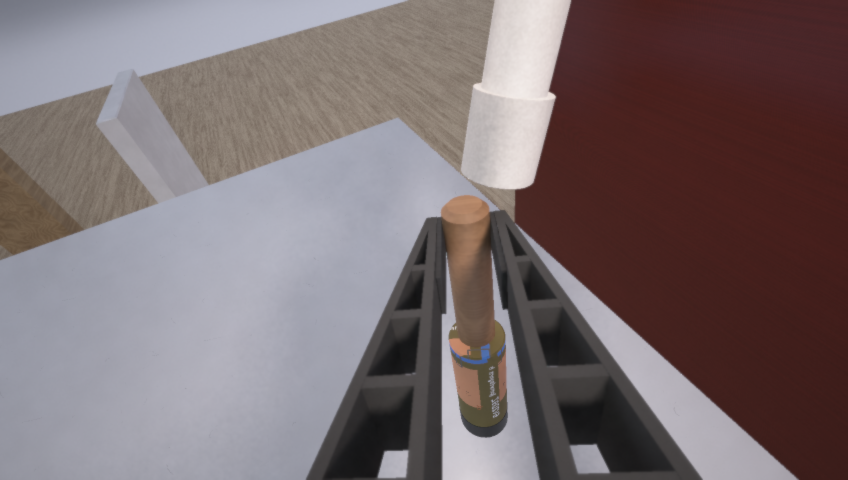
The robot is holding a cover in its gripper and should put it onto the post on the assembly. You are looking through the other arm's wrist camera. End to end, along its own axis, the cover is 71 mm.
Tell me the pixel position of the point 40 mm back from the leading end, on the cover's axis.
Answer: [528, 17]

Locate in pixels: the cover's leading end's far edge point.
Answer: [494, 162]

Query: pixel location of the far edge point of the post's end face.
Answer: [464, 195]

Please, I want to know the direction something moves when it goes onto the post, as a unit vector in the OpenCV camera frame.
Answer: [0.14, 0.79, 0.60]

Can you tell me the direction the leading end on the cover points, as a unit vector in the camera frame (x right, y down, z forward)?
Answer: [-0.09, 0.84, 0.53]

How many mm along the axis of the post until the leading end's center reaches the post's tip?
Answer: 5.1 mm

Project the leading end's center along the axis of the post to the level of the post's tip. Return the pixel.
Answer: [497, 189]

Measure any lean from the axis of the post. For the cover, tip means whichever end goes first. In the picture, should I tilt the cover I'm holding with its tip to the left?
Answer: No

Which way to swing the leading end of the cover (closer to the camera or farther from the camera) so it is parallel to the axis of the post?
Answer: farther

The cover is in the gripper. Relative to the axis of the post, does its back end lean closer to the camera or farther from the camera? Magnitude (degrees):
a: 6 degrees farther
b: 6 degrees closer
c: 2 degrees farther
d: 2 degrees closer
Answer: a

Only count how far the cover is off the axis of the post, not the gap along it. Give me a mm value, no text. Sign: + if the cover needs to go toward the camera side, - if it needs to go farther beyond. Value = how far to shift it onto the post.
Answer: 6.9

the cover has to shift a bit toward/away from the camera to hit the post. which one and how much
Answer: toward, 6.9 mm
